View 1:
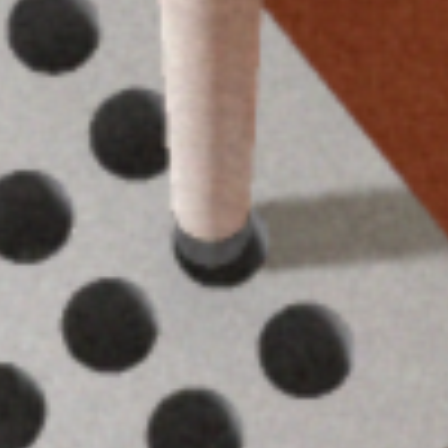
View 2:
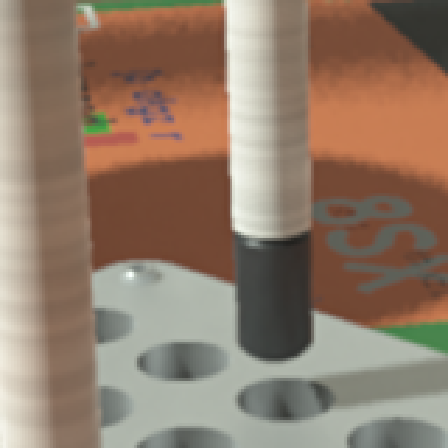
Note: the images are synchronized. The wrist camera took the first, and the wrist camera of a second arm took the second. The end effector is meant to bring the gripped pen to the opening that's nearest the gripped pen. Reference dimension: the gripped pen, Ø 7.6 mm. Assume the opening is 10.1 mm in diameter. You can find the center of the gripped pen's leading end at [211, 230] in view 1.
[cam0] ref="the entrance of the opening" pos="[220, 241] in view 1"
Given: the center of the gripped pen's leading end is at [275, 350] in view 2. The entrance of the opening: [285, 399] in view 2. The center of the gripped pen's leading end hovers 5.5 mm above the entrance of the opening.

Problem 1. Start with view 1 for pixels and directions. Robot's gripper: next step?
Move the gripped pen 0.9 mm right. Then slide it straight in.
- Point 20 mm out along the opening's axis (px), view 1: [221, 200]
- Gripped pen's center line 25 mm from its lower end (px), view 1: [211, 176]
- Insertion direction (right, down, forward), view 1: [-0.02, 0.25, 0.97]
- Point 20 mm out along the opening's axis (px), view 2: [281, 214]
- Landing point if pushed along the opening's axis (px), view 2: [276, 400]
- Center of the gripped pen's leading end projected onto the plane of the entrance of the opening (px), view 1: [211, 241]
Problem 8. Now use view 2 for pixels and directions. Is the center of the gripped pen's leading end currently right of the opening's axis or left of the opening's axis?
Left
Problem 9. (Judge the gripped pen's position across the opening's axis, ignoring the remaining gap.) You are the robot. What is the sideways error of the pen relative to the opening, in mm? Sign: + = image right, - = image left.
-0.9 mm
